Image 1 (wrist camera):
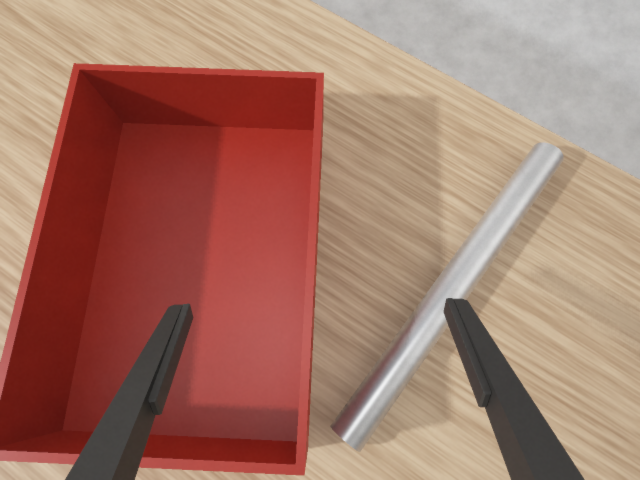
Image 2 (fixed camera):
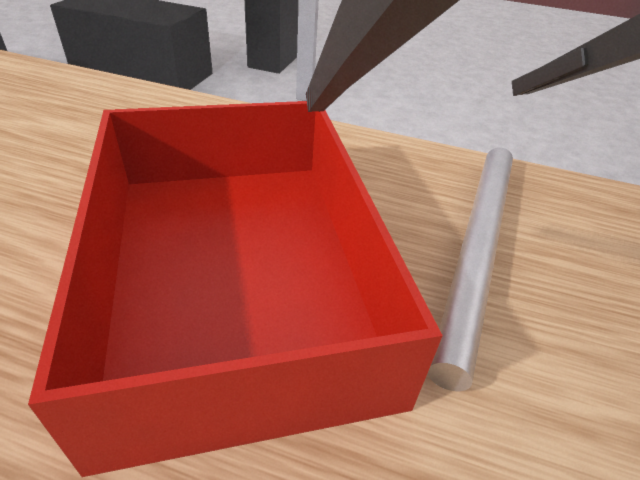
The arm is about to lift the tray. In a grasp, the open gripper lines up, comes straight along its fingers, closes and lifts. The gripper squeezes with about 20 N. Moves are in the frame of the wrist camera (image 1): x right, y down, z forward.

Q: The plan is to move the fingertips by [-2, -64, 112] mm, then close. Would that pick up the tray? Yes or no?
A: Yes
